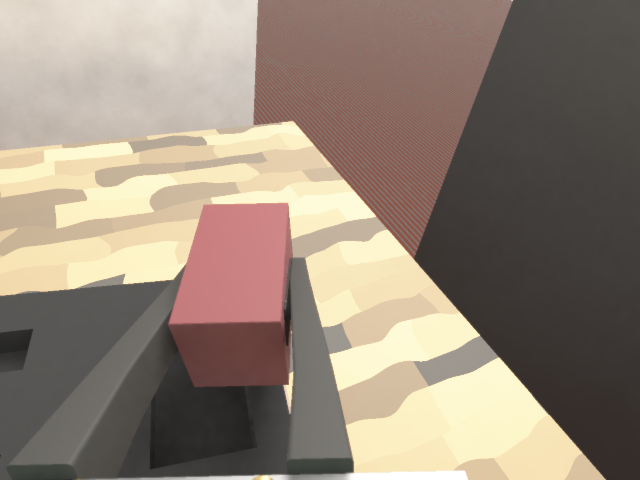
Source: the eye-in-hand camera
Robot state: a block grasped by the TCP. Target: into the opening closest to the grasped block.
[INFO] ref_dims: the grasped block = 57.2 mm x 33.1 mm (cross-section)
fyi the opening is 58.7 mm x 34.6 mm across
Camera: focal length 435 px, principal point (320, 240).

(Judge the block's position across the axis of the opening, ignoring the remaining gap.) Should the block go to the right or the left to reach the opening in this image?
The left
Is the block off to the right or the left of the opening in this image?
The right
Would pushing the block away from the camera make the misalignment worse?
Yes
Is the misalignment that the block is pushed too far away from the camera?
Yes
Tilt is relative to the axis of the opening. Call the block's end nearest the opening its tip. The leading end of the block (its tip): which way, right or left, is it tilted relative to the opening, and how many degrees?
Right, 9°
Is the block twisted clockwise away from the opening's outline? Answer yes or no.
Yes
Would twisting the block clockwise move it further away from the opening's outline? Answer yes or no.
Yes
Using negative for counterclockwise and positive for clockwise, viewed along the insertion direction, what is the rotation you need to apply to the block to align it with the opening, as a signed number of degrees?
-14°
